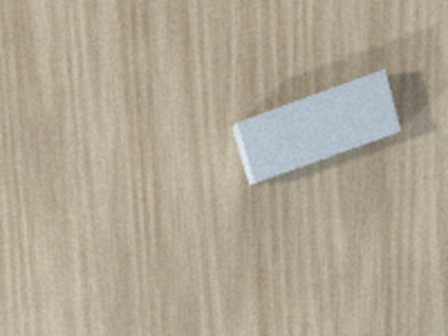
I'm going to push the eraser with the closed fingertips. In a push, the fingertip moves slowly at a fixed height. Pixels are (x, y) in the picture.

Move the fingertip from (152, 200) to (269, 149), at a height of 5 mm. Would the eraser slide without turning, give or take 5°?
Yes.
